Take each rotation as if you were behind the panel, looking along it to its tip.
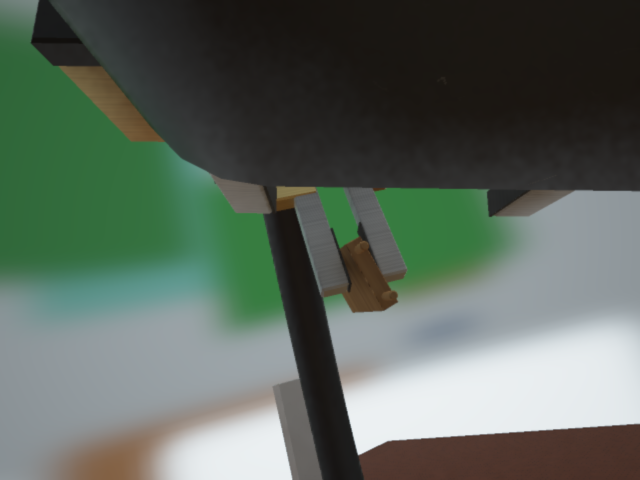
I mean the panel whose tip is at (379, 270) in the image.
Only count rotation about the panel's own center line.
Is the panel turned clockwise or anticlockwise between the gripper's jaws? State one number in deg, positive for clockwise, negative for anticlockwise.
16.7

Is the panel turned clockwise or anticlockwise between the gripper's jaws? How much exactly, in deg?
Clockwise, 16.7°
